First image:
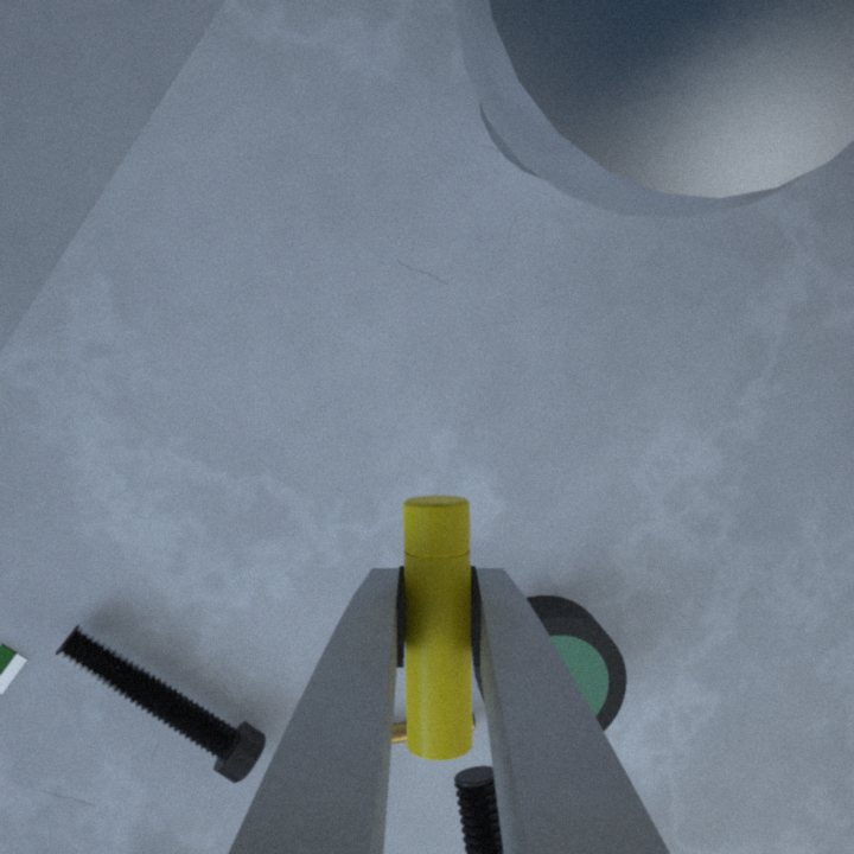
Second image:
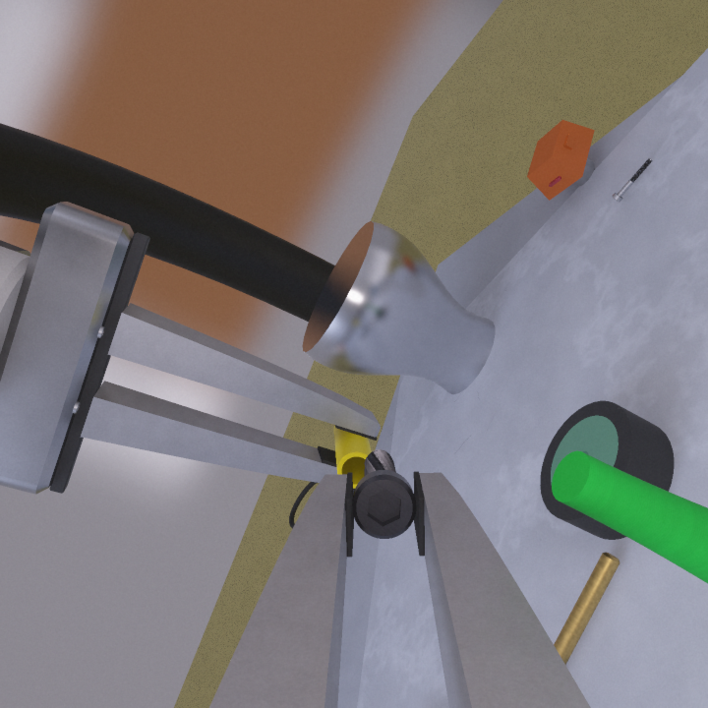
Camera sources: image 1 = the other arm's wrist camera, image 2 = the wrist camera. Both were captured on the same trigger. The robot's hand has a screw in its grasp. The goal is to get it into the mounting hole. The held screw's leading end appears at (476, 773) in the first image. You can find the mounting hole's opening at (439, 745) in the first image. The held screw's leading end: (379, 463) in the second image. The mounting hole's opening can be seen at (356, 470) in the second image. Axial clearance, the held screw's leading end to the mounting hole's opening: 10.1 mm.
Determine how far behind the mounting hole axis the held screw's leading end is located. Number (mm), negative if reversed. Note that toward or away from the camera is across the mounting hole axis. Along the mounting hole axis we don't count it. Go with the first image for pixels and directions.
6
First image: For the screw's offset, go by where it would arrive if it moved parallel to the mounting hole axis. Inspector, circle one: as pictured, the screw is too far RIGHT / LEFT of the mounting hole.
Right
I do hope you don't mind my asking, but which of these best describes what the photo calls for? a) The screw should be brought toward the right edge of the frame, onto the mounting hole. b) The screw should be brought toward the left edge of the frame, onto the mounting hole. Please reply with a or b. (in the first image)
b
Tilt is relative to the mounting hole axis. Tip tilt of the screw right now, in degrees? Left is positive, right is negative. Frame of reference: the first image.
+9°
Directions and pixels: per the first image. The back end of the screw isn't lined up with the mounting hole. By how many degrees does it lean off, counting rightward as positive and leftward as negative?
+9°
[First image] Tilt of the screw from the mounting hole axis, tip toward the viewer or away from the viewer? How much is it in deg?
away, 8 degrees
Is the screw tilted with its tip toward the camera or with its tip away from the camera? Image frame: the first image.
It's tilted 8° with its tip away from the camera.
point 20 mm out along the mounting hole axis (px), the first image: (440, 825)
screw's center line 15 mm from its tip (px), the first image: (485, 834)
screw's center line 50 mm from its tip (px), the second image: (382, 488)
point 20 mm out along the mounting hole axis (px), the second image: (359, 488)
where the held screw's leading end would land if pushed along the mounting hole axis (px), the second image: (376, 455)
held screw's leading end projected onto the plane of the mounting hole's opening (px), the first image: (475, 734)
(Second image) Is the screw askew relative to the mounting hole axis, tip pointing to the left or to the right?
right
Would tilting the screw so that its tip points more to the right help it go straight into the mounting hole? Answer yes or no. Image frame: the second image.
no
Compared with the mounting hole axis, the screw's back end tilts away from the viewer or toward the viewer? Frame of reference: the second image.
toward
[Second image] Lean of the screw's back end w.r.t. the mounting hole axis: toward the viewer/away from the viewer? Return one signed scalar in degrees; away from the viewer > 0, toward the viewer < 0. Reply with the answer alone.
-11
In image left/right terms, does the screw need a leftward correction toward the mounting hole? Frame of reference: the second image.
Yes
